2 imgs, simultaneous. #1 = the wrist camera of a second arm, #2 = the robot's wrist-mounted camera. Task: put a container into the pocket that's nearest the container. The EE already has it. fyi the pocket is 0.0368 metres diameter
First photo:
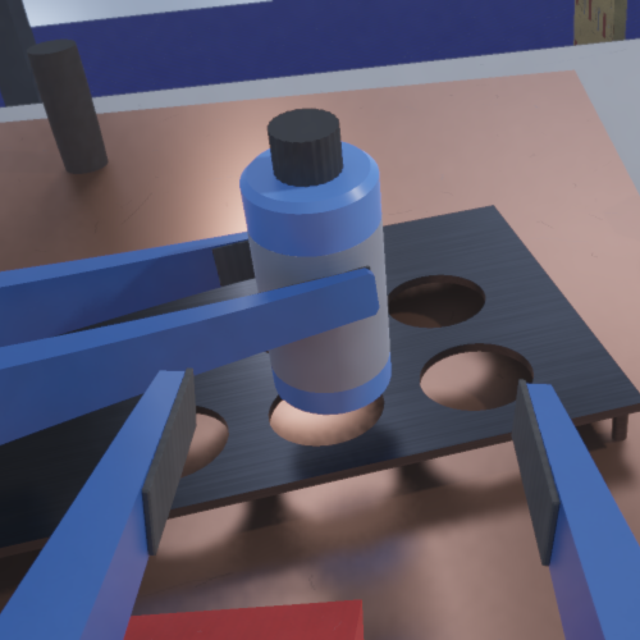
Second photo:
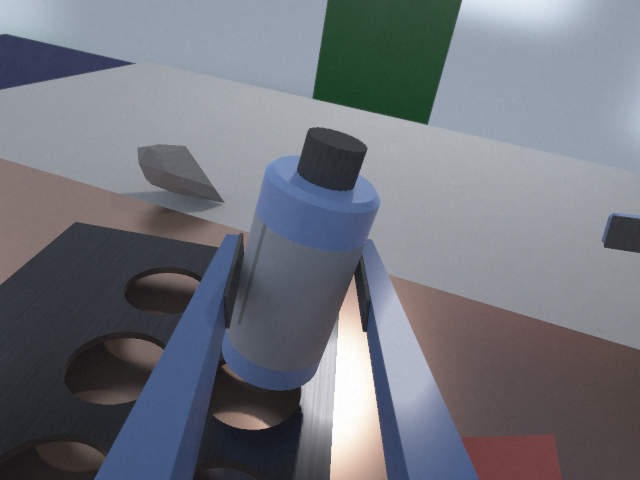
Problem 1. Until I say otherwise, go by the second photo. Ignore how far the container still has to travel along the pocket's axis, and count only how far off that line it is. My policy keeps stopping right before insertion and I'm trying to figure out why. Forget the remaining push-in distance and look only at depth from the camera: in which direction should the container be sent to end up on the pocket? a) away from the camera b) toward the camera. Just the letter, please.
b

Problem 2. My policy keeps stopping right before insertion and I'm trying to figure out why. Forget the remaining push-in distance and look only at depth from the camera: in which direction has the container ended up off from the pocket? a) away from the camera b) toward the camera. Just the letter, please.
a

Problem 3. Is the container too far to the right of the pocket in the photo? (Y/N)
Y

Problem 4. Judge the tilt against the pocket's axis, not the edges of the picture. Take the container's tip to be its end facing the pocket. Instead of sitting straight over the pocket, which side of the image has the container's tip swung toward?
Left

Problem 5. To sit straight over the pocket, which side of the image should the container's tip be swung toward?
Right
